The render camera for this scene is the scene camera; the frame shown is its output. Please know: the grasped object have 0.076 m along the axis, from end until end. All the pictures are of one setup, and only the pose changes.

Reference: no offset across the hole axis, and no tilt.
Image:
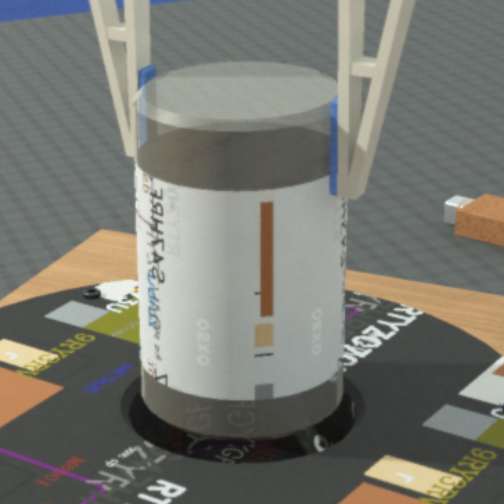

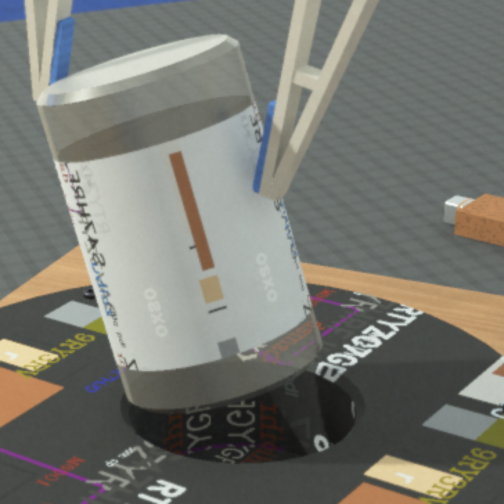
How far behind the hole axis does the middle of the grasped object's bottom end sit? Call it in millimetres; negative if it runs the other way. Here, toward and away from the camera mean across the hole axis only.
-3.6
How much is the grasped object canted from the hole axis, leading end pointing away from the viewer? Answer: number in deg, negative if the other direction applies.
-8
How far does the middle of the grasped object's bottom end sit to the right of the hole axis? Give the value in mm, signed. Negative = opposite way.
-3.7
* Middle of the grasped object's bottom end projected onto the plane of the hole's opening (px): (226, 410)

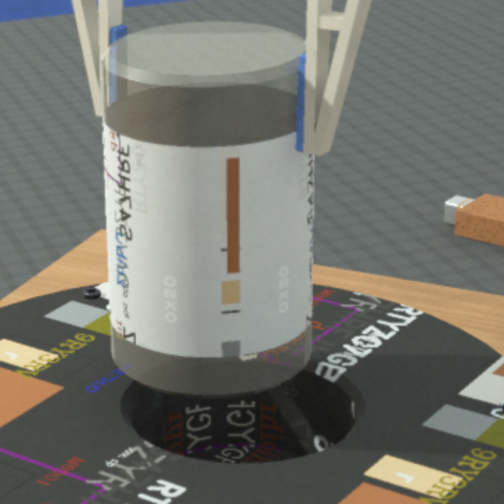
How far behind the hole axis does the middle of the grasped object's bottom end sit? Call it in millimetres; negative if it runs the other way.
4.6
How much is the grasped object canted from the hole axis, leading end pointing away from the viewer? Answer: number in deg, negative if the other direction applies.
0
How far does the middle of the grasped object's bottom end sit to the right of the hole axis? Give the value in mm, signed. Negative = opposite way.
-7.2
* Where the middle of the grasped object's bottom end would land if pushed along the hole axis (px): (211, 394)

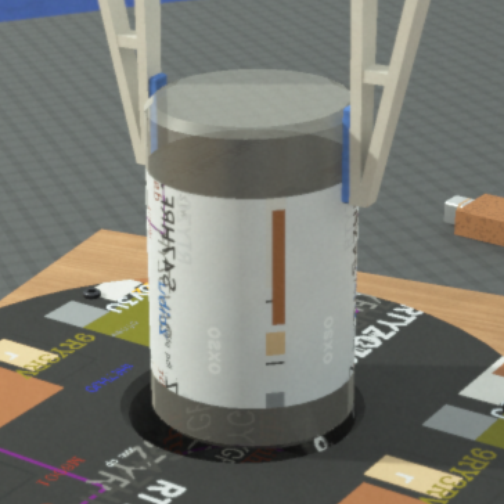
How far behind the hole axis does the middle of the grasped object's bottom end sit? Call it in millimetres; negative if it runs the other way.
-1.5
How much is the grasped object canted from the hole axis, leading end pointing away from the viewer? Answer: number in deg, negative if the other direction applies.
0
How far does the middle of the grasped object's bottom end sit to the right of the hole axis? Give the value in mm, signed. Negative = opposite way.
2.4
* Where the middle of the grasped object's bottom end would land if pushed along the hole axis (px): (252, 406)

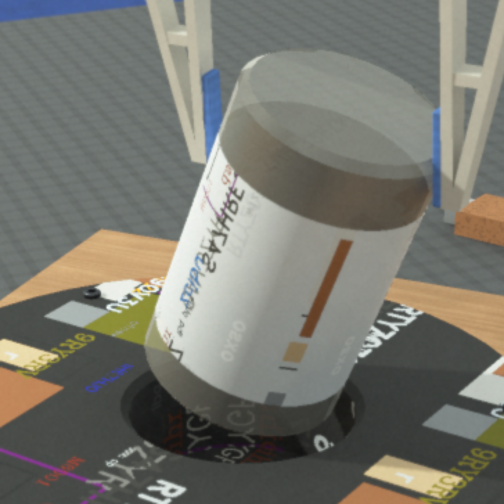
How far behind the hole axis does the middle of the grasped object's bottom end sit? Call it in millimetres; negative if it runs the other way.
0.3
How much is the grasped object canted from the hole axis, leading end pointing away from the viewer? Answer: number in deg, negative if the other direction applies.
13
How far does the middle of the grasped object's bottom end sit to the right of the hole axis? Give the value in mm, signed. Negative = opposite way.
-0.7
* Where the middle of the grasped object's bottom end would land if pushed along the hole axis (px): (238, 402)

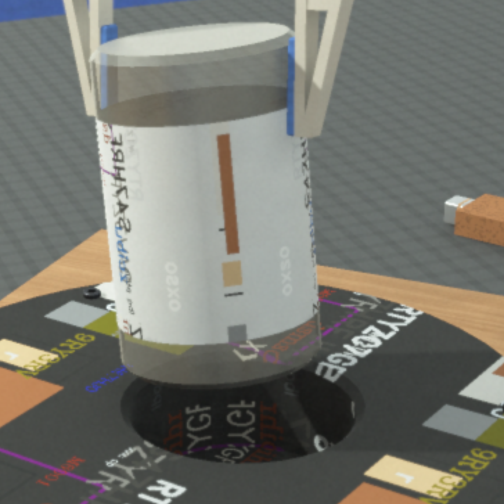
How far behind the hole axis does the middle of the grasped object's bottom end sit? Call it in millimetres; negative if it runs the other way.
2.4
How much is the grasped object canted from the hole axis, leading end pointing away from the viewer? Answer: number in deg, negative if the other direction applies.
-7
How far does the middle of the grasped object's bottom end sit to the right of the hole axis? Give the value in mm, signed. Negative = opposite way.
-4.7
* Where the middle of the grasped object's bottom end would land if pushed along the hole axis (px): (222, 398)
